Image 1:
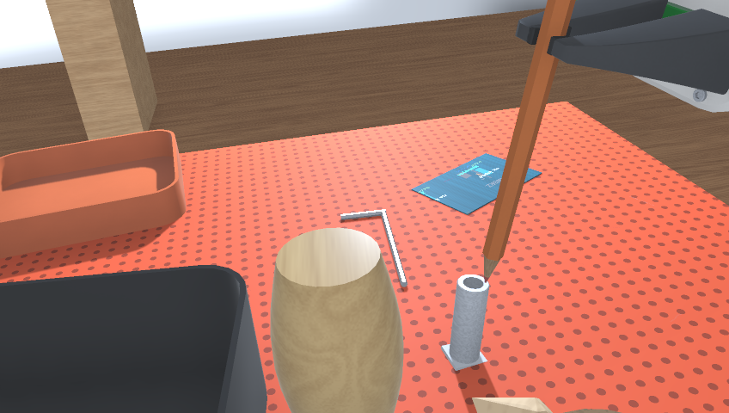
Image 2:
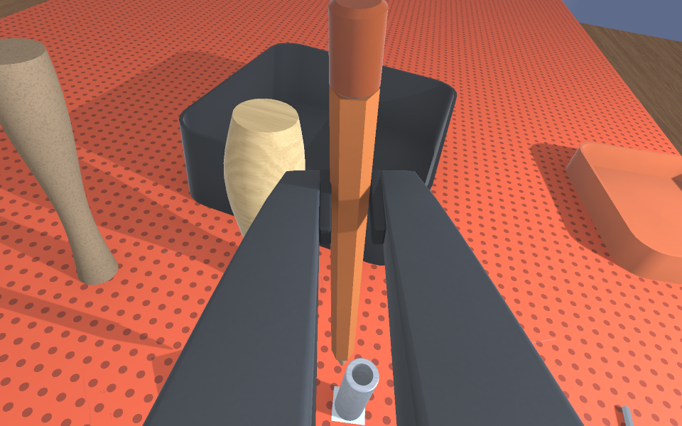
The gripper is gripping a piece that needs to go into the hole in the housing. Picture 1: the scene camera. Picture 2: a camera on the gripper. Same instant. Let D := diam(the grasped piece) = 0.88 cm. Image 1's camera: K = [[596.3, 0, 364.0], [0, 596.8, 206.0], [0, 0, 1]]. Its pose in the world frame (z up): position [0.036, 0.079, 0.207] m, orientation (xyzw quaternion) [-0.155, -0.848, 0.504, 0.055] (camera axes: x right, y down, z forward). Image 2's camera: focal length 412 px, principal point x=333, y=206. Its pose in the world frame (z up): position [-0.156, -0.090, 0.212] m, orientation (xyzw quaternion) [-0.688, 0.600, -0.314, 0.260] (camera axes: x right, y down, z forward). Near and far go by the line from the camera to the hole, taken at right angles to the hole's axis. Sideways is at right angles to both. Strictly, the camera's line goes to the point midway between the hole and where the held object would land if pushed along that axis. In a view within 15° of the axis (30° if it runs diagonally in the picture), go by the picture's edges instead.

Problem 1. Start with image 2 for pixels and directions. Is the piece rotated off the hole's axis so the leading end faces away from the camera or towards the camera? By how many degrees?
Away, 4°
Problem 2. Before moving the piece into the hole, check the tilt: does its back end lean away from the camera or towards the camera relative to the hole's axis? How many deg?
Towards, 4°
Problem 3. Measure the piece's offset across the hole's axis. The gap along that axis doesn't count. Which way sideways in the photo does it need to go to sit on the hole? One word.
right
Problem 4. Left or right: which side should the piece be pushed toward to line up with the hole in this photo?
right
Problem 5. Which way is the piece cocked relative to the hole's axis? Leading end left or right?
Right
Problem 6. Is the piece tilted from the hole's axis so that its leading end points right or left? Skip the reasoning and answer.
Right
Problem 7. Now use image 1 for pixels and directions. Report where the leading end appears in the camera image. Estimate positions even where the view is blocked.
x=485, y=282
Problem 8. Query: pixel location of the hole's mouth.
x=473, y=282
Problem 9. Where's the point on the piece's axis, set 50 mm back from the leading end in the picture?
x=512, y=183
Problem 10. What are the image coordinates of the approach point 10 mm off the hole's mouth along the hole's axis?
x=475, y=264
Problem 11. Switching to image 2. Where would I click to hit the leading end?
x=341, y=364
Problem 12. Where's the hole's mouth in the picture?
x=362, y=374
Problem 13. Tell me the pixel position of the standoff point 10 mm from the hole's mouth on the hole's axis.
x=366, y=365
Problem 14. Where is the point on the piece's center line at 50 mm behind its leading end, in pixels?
x=344, y=309
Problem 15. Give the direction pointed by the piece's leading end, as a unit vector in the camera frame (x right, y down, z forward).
[0.00, 0.65, 0.76]
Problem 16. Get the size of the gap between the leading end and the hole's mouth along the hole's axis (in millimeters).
7 mm
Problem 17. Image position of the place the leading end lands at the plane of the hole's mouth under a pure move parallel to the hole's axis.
x=339, y=370
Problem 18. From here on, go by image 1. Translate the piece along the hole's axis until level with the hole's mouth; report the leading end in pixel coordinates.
x=483, y=295
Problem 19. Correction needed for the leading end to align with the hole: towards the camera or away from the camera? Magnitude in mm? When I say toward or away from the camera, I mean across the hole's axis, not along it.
Away, 8 mm
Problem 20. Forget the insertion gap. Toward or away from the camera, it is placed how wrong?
Too much toward the camera
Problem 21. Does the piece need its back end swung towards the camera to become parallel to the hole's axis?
No
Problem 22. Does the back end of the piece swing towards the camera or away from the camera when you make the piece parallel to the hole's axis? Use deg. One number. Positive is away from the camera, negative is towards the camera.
4
